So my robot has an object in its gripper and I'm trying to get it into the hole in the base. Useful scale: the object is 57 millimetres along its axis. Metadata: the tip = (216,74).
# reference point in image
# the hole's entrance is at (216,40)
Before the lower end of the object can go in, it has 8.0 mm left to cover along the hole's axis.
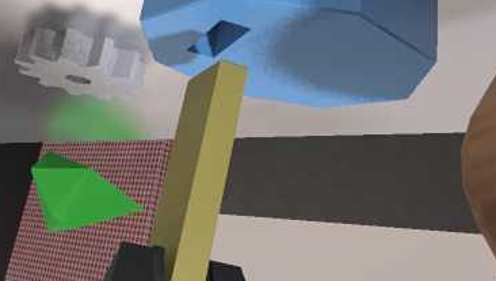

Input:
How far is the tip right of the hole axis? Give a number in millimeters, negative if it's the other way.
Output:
1.2
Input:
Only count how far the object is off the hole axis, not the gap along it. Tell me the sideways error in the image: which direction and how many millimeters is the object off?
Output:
Right, 1.2 mm
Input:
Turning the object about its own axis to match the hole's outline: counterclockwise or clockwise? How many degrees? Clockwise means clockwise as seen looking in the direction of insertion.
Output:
clockwise, 1°
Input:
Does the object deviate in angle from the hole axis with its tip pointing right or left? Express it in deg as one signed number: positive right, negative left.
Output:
3
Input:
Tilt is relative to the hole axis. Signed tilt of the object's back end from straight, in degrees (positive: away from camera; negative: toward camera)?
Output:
+2°
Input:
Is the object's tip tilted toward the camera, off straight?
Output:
Yes.
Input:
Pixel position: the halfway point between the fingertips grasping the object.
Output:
(168,272)
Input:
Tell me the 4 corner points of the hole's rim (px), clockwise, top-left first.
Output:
(186,50), (221,19), (251,28), (213,58)
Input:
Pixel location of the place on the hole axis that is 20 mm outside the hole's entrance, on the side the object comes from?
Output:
(202,127)
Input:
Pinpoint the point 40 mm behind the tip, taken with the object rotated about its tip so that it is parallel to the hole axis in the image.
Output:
(183,271)
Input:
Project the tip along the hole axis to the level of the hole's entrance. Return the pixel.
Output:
(222,40)
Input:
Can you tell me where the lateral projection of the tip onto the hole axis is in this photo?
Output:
(211,74)
